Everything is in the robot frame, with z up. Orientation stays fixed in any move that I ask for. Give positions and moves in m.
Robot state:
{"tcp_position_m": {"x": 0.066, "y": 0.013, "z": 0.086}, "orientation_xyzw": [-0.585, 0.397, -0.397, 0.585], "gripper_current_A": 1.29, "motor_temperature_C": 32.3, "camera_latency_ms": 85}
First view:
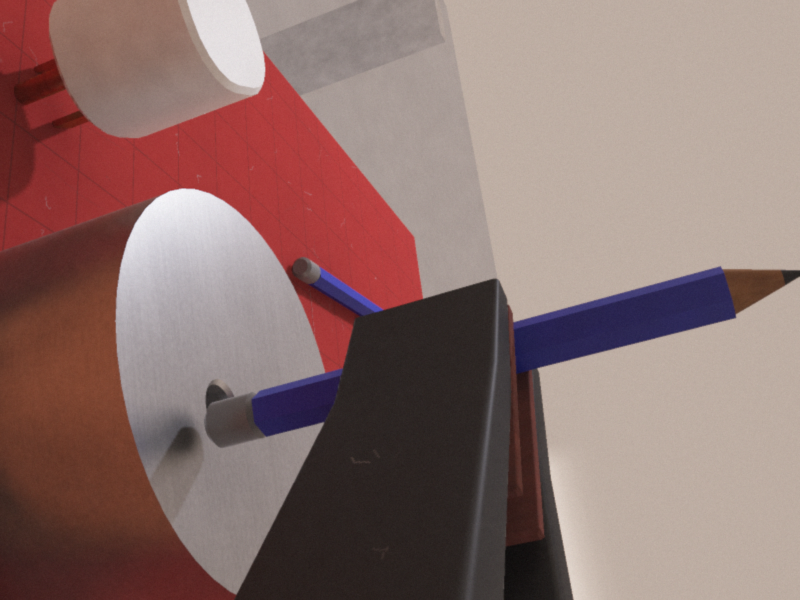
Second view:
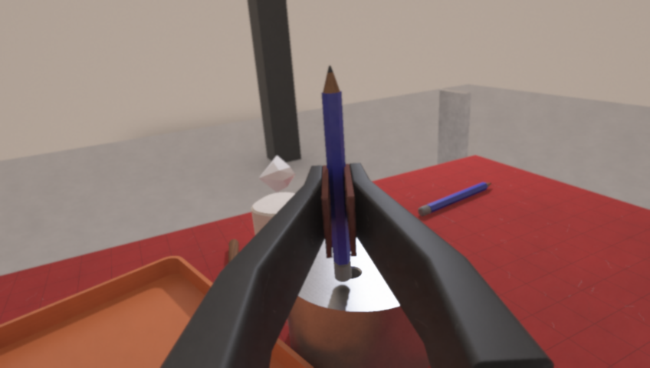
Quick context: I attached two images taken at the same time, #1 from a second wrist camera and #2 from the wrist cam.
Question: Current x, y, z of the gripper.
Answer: {"x": 0.066, "y": 0.013, "z": 0.086}
